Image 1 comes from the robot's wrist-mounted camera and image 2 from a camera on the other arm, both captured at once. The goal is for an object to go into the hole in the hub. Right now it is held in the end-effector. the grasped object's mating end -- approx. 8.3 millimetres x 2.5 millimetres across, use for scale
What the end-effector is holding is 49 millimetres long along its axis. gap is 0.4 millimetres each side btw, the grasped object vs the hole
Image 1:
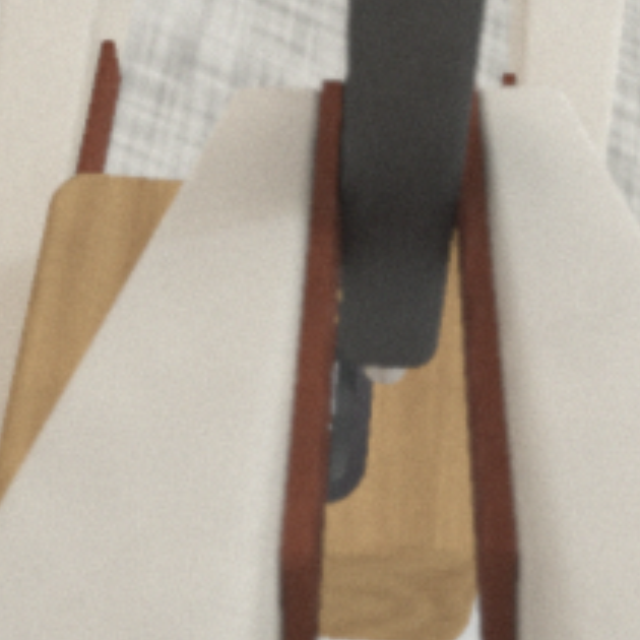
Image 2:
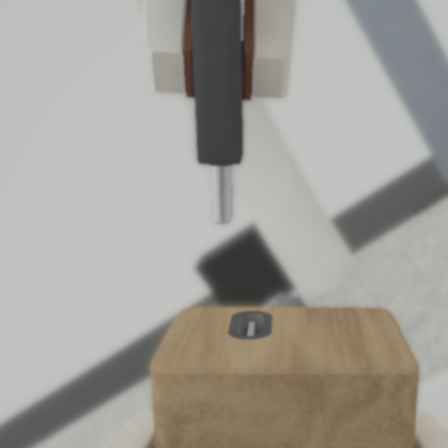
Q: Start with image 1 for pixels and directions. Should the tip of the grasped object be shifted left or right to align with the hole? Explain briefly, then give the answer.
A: Leading end at (387,312), hole at (326,410)
Gap along the axis ≈ 14.1 mm
Pushed straight in, it lands at (379,402)
Its miss has a component of 52.3 px right
Scale that way ≈ 16.12 px/mm
Offset = 52.3 / 16.12 = 3.2 mm
Answer: left
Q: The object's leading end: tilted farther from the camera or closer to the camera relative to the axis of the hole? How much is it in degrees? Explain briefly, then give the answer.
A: Leading end at (387,312)
30 mm back along its center line: (408,37)
If it were straight, that would be at (409,38)
The difference has a component of 1.3 px farther from the camera
At about 20.09 px/mm, that's 1.3 / 20.09 = 0.1 mm
Its back end leans asin(0.1 / 30) = 0° that way
Answer: 0°
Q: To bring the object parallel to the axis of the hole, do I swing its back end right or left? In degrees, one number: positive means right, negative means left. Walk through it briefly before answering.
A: Leading end at (387,312)
30 mm back along its center line: (408,37)
If it were straight, that would be at (409,38)
The difference has a component of 0.7 px left
At about 23.09 px/mm, that's 0.7 / 23.09 = 0.0 mm
Its back end leans asin(0.0 / 30) = 0° that way
Answer: 0
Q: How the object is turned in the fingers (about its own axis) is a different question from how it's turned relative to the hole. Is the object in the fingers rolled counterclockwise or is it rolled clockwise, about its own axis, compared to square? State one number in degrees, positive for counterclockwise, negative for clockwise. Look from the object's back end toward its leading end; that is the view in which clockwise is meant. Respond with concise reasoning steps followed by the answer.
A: Across its leading end, its midline runs from (364,311) to (409,313)
Square in the fingers, that would run from (364,312) to (409,312)
So it's rolled about 2° clockwise
Answer: -2
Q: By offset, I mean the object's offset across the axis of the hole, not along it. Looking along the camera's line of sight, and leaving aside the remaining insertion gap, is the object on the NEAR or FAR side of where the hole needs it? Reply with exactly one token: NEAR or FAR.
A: FAR
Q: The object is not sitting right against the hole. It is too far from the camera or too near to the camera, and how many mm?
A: Too far from the camera, by 0.7 mm.
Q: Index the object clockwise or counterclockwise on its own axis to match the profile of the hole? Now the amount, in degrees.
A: 3° clockwise
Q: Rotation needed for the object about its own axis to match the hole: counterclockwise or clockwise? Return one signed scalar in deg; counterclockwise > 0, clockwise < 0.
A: -3
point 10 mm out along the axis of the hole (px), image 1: (328,349)
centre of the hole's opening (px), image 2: (250,324)
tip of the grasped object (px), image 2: (223,218)
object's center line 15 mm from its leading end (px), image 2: (220,90)
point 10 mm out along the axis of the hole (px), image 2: (249,249)
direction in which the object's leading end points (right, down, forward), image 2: [-0.01, 0.96, 0.30]
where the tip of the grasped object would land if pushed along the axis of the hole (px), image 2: (225,326)
